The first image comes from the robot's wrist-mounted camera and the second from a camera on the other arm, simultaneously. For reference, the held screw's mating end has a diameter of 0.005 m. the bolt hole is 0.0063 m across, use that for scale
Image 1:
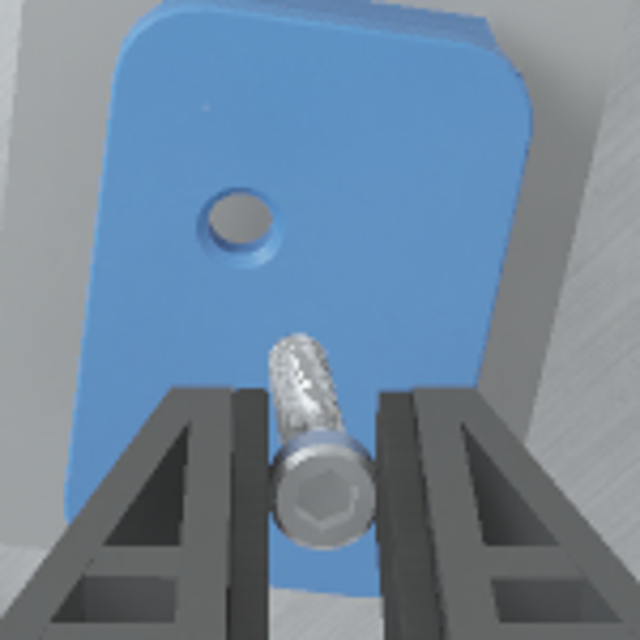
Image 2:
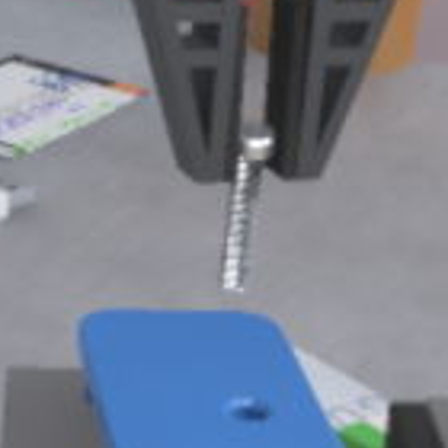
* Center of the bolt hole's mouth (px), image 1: [240, 228]
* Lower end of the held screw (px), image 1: [297, 360]
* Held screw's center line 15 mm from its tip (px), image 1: [310, 424]
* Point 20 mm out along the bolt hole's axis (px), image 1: [237, 319]
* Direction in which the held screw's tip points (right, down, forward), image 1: [-0.07, -0.26, 0.96]
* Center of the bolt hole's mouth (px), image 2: [248, 409]
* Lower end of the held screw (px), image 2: [231, 283]
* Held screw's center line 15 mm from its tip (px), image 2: [242, 207]
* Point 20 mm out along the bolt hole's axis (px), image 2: [261, 306]
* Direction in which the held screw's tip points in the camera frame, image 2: [-0.06, 0.84, 0.54]
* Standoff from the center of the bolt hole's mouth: 23.5 mm
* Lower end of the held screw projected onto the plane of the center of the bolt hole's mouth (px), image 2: [217, 405]
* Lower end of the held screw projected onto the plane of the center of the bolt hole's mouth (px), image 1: [292, 250]
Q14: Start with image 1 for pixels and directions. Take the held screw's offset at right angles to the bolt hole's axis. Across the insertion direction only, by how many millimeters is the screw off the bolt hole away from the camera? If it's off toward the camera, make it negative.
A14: +2.2 mm
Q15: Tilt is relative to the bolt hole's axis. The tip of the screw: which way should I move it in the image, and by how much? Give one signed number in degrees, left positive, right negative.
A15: -3°
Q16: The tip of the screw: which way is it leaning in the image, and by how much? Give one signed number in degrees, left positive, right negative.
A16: 3°
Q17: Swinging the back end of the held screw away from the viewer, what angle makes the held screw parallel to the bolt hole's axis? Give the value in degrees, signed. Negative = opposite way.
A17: 8
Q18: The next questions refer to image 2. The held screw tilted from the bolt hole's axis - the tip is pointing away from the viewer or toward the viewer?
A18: Away
